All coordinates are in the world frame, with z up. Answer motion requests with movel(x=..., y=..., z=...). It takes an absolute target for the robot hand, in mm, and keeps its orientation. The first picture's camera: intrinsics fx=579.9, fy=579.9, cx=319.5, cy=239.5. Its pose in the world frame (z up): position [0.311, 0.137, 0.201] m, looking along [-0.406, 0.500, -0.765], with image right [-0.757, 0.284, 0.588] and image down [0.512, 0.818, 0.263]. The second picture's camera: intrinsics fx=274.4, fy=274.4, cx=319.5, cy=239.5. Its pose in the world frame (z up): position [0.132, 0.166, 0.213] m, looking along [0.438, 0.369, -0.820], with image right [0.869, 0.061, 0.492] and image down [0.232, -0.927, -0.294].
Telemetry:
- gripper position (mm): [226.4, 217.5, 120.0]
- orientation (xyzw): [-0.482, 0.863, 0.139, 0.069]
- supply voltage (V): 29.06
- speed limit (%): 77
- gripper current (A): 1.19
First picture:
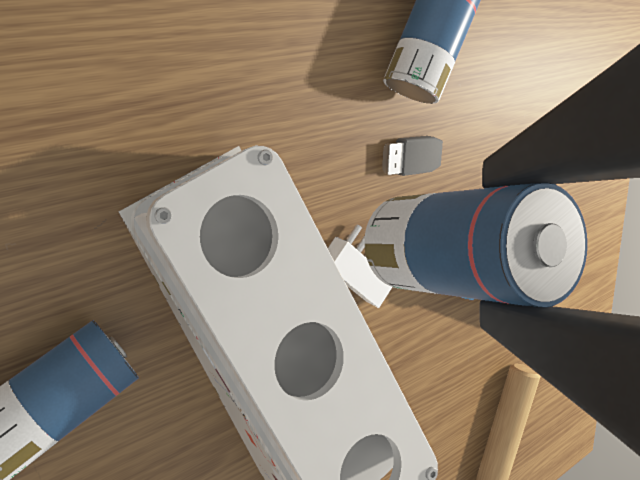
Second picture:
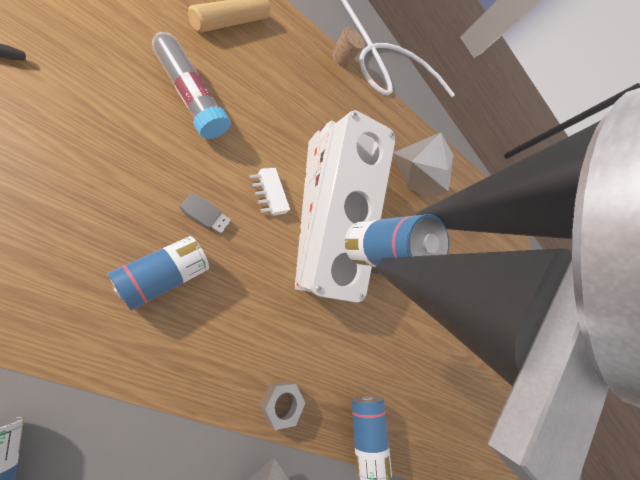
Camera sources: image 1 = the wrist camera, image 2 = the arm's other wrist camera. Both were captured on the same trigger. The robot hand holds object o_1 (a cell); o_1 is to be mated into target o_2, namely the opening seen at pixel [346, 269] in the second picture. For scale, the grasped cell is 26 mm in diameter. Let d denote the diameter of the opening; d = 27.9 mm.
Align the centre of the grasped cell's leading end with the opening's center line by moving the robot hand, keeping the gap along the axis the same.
movel(x=250.9, y=201.9, z=115.1)

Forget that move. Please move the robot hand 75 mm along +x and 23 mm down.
movel(x=301.4, y=217.5, z=97.0)
